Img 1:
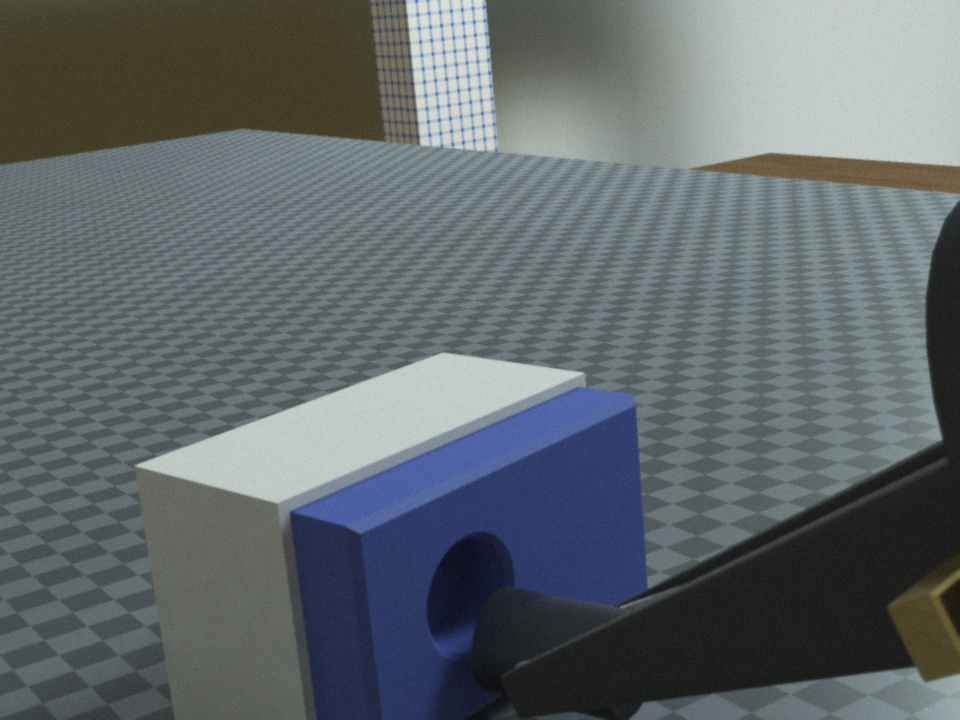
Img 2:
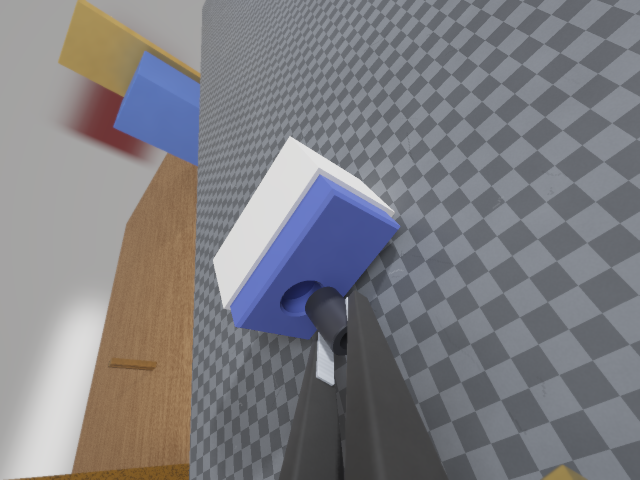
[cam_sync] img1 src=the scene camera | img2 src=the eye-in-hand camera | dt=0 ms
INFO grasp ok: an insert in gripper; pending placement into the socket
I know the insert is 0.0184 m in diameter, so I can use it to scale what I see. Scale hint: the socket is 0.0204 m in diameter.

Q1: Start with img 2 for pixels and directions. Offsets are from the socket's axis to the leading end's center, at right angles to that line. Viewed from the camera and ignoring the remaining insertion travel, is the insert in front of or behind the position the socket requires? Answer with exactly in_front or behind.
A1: behind

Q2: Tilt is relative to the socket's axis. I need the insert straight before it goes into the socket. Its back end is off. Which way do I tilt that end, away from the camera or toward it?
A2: Away from the camera.

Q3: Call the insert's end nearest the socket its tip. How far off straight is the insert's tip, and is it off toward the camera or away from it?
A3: 4.6°, away from the camera

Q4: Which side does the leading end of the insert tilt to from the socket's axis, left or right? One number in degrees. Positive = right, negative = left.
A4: -7.4

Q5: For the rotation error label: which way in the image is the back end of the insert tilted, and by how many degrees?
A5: Right, 7.4°
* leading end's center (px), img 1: (500, 639)
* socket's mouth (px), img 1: (472, 596)
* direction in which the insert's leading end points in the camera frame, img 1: [-0.84, -0.08, 0.54]
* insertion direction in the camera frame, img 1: [-0.75, -0.11, 0.66]
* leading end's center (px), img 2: (322, 303)
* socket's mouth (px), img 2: (303, 299)
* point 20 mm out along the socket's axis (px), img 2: (318, 331)
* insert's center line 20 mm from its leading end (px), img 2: (344, 330)
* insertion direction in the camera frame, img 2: [-0.37, -0.56, 0.74]
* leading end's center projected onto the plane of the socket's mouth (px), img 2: (320, 298)
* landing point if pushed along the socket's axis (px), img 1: (486, 635)
